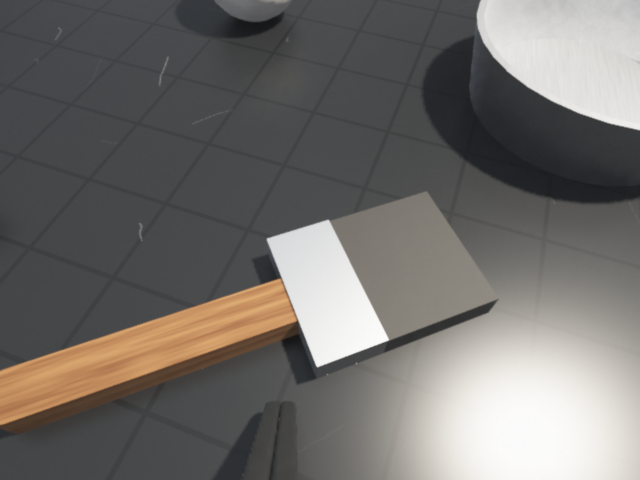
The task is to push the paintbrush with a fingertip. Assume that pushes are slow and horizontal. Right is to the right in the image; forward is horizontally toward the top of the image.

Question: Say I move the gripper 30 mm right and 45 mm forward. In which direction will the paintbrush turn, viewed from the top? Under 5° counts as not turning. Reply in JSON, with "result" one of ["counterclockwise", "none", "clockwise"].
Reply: {"result": "counterclockwise"}
